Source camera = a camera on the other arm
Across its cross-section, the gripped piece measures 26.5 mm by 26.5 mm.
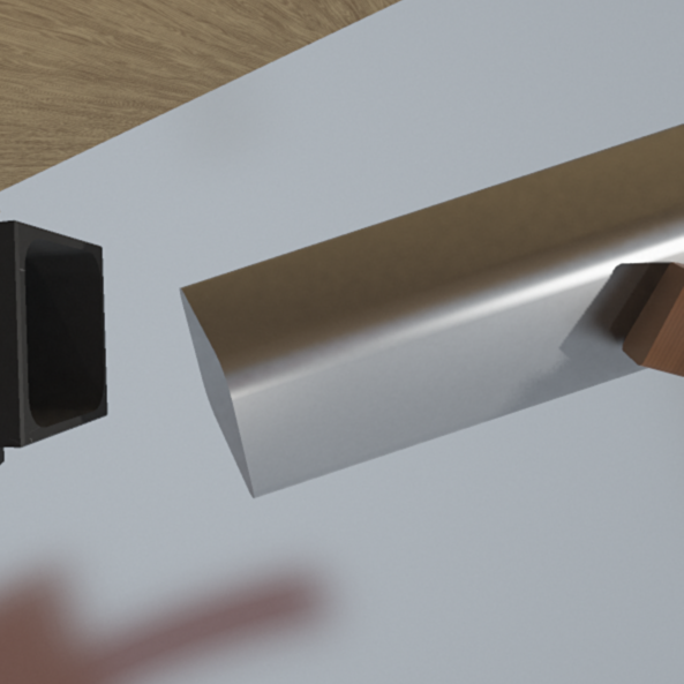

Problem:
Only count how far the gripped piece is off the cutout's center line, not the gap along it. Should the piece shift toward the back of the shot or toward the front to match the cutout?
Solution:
Toward the front
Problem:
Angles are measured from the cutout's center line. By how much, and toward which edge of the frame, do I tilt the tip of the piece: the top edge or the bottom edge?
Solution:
17° toward the top edge
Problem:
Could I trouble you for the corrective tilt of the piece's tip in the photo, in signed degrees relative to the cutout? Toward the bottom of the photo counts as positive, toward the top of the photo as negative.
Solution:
-17°
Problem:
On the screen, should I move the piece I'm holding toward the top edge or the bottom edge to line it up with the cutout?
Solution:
top
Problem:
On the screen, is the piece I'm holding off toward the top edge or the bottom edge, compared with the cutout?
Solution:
bottom
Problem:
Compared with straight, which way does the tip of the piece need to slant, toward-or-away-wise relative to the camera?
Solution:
Away from the camera
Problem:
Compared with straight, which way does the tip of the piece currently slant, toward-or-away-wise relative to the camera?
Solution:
Toward the camera
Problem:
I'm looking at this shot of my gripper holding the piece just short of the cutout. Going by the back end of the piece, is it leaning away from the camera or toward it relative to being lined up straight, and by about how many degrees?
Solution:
Away from the camera, 19°
